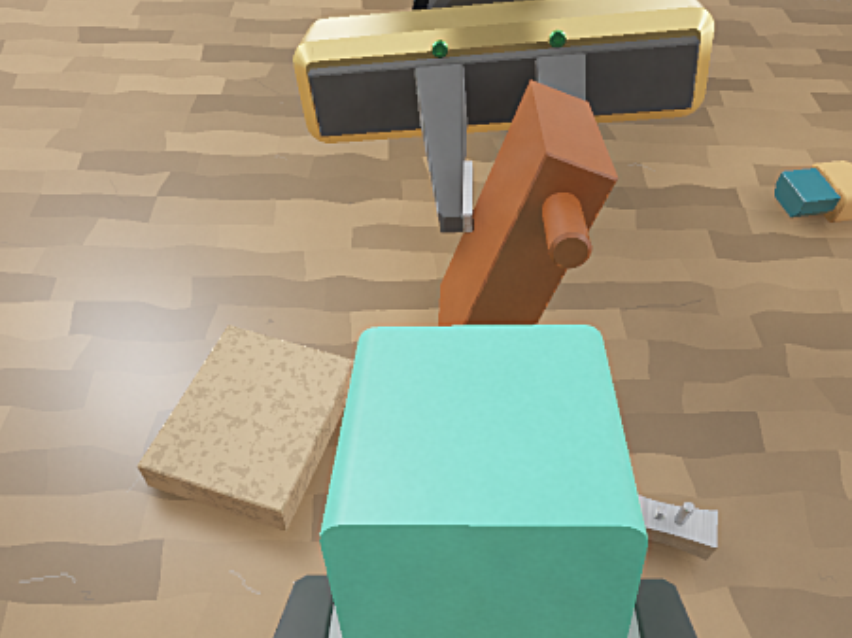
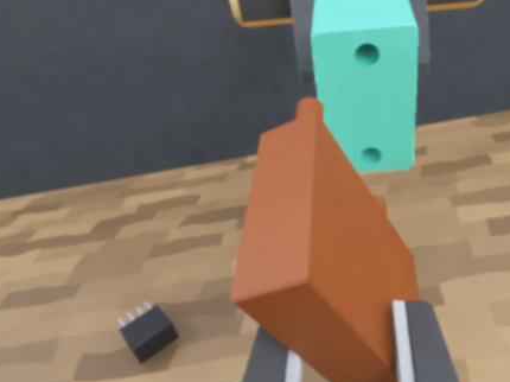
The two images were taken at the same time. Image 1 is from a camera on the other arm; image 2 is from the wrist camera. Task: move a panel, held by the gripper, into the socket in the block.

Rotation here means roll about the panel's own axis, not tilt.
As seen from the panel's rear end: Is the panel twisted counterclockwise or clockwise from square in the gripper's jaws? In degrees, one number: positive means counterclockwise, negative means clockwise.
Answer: 25

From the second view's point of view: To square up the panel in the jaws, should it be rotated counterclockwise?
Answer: no
